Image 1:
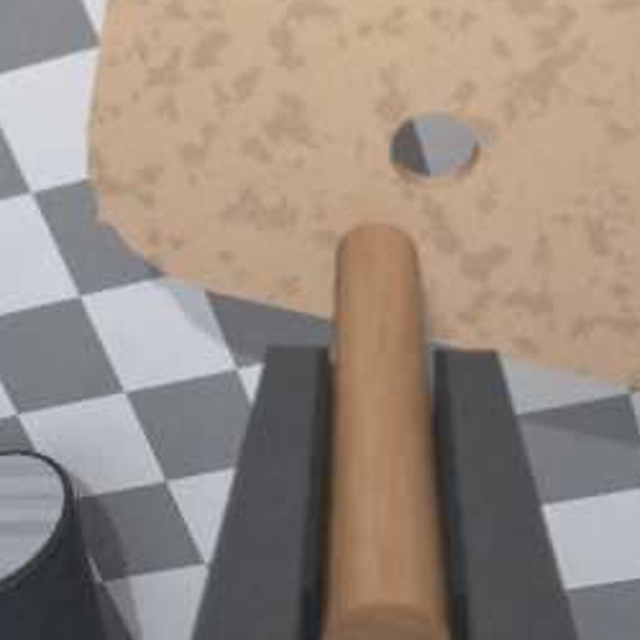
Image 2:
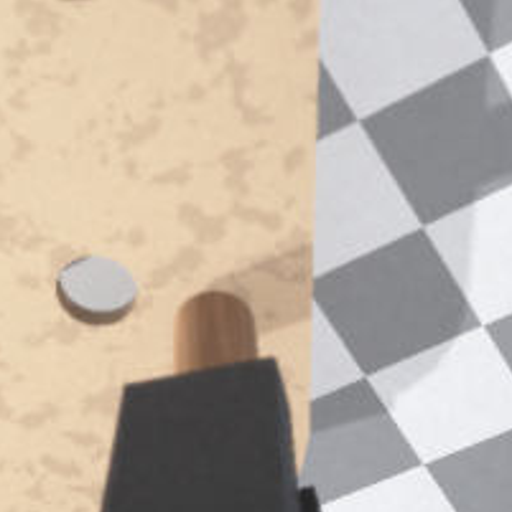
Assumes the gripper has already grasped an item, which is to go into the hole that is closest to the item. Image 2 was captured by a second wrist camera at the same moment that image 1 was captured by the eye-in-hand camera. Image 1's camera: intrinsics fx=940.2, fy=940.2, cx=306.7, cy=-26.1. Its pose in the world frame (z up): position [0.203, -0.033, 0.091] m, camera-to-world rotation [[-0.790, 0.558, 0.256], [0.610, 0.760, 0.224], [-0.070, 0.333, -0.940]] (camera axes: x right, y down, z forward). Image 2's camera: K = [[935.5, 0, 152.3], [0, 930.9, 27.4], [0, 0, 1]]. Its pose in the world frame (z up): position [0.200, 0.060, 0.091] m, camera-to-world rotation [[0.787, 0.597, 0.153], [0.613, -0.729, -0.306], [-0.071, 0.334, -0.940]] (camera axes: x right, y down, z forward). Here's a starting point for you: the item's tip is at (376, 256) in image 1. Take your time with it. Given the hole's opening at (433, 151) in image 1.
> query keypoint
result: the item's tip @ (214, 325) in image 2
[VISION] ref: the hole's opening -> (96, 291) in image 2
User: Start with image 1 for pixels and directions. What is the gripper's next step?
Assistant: Swing the item's rear end 3° nearer to the camera, pivoting on its tip. Shift the item 6 mm to the right and 11 mm nearer to the camera. Then guide it straight in.

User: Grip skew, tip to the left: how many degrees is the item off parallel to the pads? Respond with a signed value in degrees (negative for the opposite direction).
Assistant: 1

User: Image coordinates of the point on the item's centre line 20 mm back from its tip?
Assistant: (380, 422)

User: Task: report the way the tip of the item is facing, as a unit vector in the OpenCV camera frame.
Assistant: [0.05, -0.38, 0.92]

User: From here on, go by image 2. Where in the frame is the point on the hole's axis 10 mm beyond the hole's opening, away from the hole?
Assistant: (82, 356)

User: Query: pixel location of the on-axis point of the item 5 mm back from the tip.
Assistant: (216, 357)

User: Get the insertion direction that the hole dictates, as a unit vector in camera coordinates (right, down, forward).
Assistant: [0.07, -0.33, 0.94]

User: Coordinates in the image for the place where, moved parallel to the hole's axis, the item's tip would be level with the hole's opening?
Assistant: (214, 315)

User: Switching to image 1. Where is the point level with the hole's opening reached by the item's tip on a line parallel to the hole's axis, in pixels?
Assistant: (376, 246)
